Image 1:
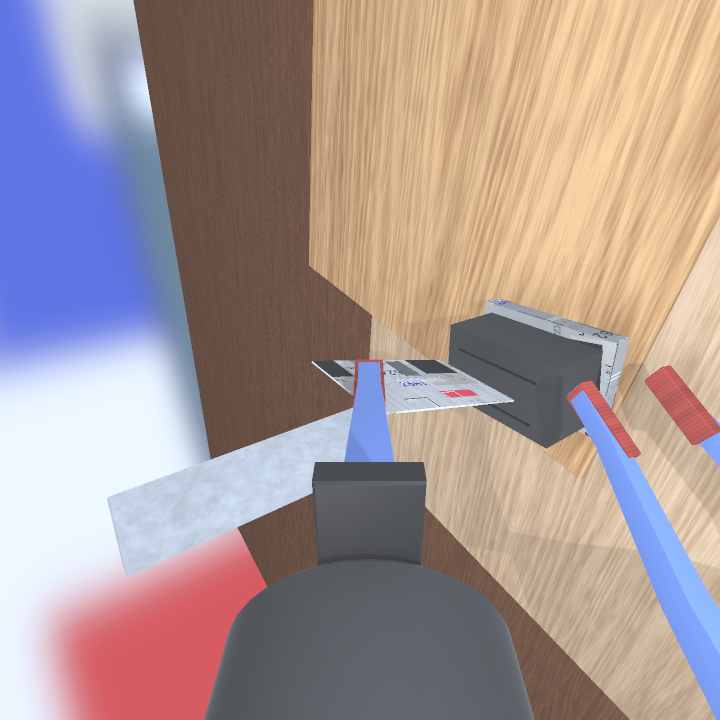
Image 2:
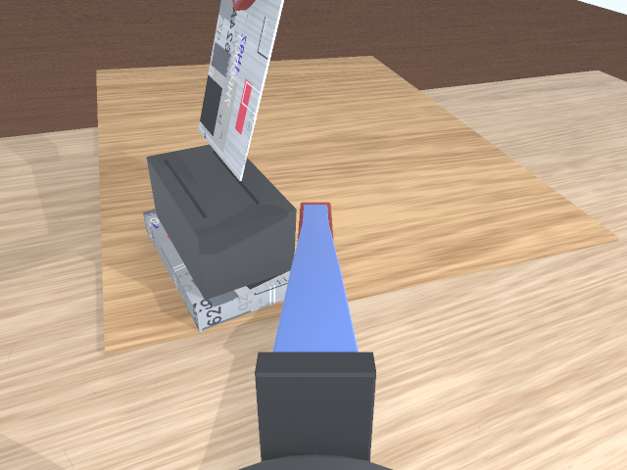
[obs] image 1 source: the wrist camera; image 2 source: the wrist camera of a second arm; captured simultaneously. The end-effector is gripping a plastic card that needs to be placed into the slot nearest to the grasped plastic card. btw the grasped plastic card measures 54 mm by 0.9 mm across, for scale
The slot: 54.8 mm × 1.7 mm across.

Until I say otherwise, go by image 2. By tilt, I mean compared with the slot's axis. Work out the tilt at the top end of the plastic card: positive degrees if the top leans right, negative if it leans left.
+14°
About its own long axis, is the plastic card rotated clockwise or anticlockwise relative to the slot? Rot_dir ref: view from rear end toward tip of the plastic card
Clockwise
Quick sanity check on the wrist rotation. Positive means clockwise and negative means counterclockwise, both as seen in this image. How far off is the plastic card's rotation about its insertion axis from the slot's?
2°
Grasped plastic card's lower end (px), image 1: (474, 378)
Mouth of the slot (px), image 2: (233, 174)
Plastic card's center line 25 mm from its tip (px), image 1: (441, 380)
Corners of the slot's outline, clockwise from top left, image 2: (211, 151), (214, 150), (259, 202), (255, 203)
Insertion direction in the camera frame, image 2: [-0.06, 0.79, 0.61]
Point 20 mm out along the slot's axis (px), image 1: (467, 375)
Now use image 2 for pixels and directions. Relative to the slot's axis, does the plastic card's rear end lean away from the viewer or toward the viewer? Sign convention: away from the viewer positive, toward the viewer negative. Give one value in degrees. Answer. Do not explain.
+6
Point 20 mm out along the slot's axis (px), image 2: (231, 136)
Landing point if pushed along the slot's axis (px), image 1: (488, 373)
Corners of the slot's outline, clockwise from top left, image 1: (458, 347), (535, 382), (534, 385), (458, 350)
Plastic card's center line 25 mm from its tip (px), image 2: (228, 101)
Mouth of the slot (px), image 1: (493, 365)
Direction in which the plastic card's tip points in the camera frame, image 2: [-0.28, 0.83, 0.47]
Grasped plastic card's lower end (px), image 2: (217, 154)
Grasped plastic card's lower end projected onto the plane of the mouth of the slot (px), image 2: (219, 175)
